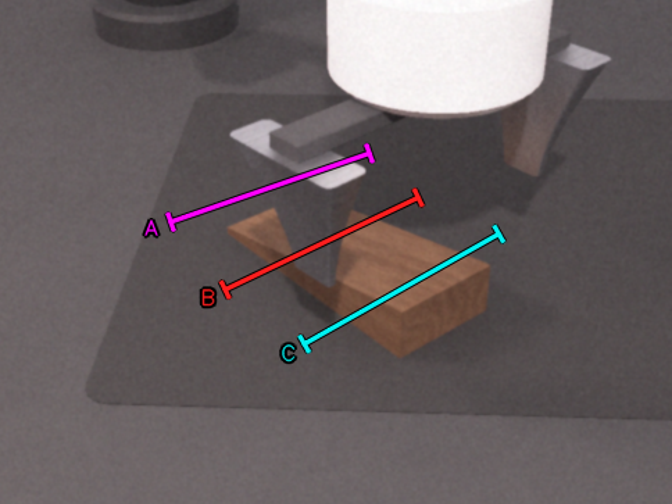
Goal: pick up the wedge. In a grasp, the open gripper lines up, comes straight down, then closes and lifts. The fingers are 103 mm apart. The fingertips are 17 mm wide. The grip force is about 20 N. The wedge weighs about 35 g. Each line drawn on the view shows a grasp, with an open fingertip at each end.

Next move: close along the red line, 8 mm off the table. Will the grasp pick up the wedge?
Yes.
